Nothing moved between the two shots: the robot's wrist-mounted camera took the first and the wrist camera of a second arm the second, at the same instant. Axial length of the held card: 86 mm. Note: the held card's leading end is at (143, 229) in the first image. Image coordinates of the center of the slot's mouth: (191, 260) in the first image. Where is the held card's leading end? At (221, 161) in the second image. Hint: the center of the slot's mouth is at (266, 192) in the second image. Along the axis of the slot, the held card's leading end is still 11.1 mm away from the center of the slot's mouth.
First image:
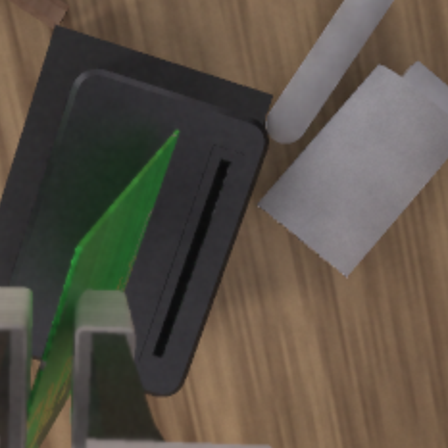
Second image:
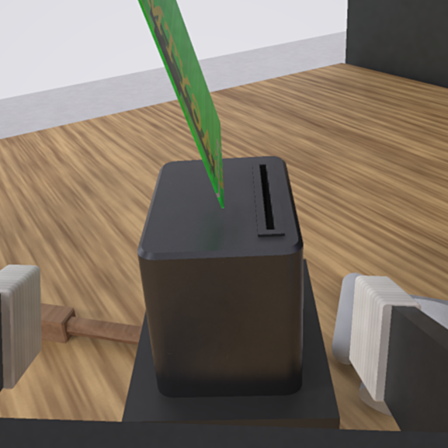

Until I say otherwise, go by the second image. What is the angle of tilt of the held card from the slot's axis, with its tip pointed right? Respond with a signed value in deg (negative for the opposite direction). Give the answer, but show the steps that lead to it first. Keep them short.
Tip at (221, 161)
50 mm back along its center line: (175, 40)
If it were straight, that would be at (212, 23)
The difference has a component of 35.6 px left
At about 3.05 px/mm, that's 35.6 / 3.05 = 11.7 mm
Its back end leans asin(11.7 / 50) = 14° that way, so its tip points right
So: 14
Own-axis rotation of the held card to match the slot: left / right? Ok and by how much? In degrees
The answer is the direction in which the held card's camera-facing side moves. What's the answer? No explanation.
0 degrees
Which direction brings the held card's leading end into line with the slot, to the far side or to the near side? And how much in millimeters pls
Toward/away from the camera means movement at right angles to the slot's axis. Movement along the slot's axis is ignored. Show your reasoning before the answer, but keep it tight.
The second image: tip at (221, 161), slot at (266, 192)
The first image: tip at (143, 229), slot at (191, 260)
Let g be the gap along the axis, d the offset away from the second image's camera, and s the offset to the right in the second image
s ≈ -16.3 mm
In the second image it looks 12.1 mm out along the axis: 0.9 g + 0.43 d + 0.02 s = 12.1
In the first image it looks -5.1 mm across the axis (right is positive): 0.8 d + 0.6 s = -5.1
Solving: g = 11.0 mm, d = 5.8 mm
So: 5.8 mm to the near side
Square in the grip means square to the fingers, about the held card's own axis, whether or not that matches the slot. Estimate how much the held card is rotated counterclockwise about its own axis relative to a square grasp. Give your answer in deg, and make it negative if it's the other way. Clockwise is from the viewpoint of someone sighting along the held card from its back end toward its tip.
-15
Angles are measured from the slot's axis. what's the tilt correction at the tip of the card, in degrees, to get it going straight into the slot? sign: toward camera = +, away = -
+13°
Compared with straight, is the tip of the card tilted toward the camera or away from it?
The tip is tilted 13° away from the camera.
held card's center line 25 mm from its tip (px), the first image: (120, 263)
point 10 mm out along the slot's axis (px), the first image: (197, 268)
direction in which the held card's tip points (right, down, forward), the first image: [0.30, -0.28, 0.91]
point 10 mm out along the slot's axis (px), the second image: (265, 168)
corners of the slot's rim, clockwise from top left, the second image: (259, 164), (265, 163), (274, 229), (267, 229)
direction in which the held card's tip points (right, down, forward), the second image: [0.32, 0.72, 0.62]
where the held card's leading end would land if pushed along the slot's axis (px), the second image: (222, 188)
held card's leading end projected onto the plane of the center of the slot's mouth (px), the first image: (139, 222)
